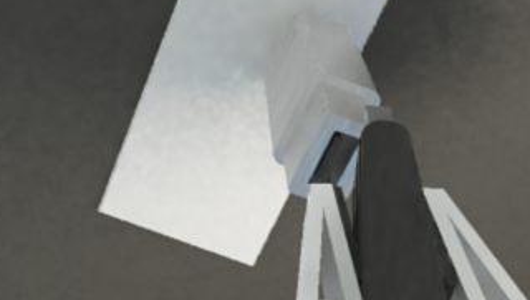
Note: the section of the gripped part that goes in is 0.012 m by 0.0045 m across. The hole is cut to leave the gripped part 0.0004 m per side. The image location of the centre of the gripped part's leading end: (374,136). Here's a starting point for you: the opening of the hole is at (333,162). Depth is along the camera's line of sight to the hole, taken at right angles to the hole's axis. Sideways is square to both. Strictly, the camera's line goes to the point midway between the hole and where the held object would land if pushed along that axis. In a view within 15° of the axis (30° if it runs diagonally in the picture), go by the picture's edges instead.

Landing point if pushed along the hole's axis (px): (367,117)
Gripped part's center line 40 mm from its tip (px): (396,286)
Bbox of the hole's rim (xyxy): [306, 129, 361, 193]
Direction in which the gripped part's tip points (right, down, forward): [0.25, -0.34, 0.91]
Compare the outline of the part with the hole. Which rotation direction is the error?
Counterclockwise
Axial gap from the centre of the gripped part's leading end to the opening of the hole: 7.2 mm
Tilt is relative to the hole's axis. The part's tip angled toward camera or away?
away
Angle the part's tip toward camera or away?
toward
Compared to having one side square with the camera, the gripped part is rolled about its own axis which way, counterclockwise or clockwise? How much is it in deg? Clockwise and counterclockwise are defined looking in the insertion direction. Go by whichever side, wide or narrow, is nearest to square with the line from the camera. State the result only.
Clockwise, 14.0°
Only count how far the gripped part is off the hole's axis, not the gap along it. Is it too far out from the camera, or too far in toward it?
Too far in toward the camera, 7.3 mm.
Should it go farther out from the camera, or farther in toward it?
Farther out from the camera, 7.3 mm.
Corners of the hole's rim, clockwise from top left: (334,129), (361,139), (332,193), (306,184)
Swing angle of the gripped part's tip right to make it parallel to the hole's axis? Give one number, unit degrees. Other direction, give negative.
-5.8
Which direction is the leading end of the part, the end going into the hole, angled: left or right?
right
